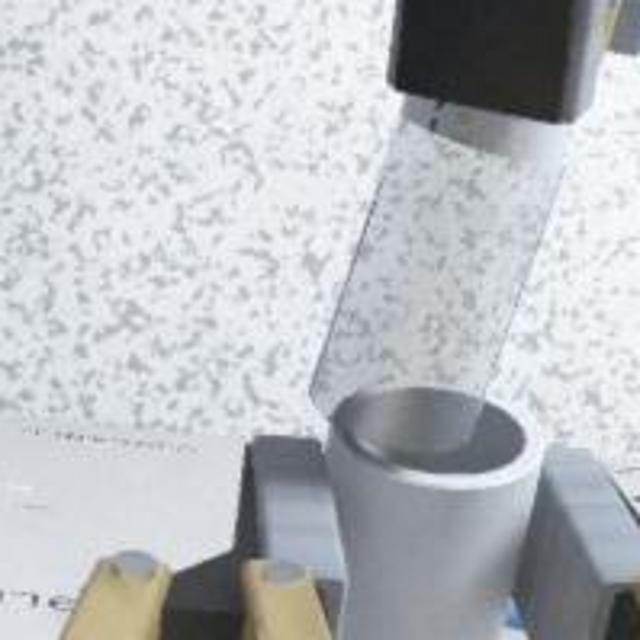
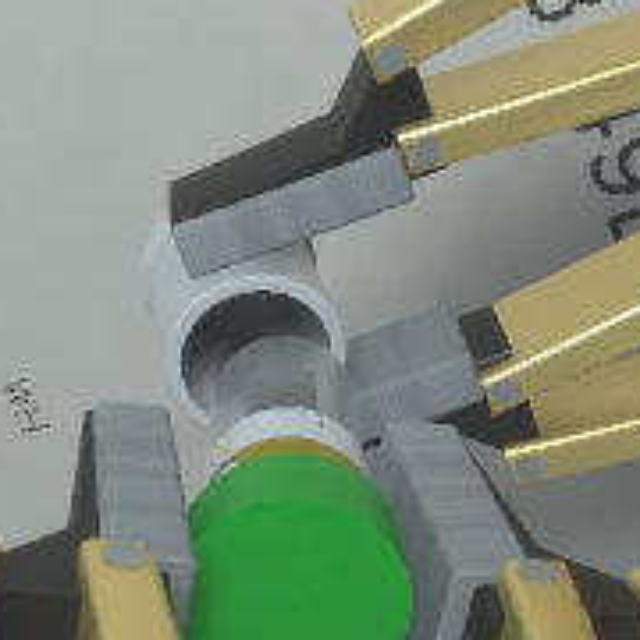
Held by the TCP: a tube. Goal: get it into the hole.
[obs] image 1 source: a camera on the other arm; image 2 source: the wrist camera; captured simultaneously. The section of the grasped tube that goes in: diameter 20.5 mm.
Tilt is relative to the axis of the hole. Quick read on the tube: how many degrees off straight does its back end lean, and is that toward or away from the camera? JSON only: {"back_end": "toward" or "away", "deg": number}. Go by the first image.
{"back_end": "away", "deg": 6}
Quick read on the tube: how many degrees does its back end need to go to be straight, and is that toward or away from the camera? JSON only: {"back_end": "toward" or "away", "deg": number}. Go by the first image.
{"back_end": "toward", "deg": 6}
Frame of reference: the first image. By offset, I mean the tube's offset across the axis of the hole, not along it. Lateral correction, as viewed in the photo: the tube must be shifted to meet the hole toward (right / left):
Right
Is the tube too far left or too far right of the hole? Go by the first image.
left
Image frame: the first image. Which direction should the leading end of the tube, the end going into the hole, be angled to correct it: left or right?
right
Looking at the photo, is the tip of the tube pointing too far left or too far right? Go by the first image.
It's pointing too far left.
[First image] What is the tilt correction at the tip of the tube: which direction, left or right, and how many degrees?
Right, 10°
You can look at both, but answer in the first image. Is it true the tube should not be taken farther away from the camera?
No
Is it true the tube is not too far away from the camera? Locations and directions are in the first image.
Yes
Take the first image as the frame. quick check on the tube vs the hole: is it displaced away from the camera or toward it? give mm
toward the camera, 3 mm
